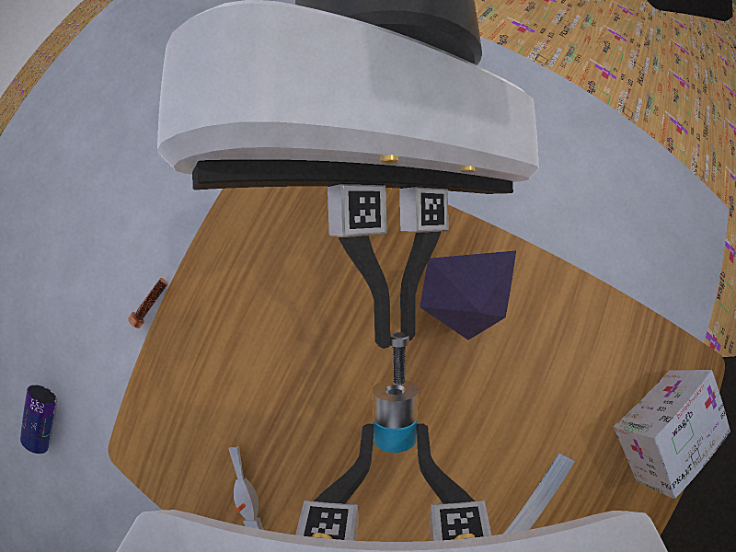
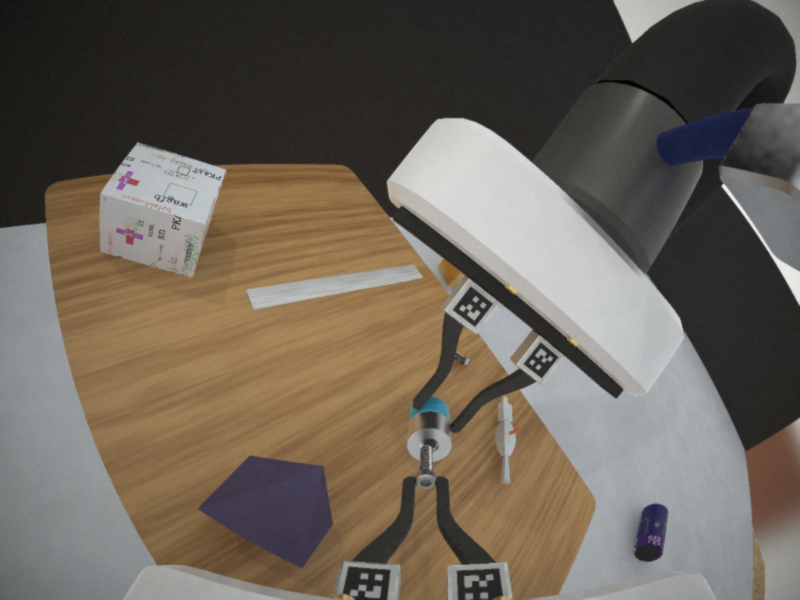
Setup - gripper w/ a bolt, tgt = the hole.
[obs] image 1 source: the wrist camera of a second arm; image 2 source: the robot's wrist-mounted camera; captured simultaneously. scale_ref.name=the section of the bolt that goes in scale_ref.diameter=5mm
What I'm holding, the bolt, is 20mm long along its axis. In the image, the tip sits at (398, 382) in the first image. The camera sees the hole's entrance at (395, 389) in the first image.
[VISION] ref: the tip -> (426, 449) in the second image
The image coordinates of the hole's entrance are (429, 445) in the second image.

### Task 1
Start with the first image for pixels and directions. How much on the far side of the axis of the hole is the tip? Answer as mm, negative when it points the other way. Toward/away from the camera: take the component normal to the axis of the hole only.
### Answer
0

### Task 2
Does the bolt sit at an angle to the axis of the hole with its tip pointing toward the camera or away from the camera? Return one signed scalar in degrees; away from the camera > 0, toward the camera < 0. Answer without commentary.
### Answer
0

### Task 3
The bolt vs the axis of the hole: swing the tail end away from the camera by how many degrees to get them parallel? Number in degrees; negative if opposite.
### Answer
0
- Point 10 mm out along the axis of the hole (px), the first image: (395, 367)
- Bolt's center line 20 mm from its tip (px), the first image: (398, 335)
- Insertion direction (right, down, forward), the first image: [0.03, 0.98, 0.18]
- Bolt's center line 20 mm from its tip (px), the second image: (425, 482)
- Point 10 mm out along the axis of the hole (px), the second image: (429, 461)
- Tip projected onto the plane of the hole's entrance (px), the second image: (426, 444)
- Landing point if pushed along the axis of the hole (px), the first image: (398, 389)
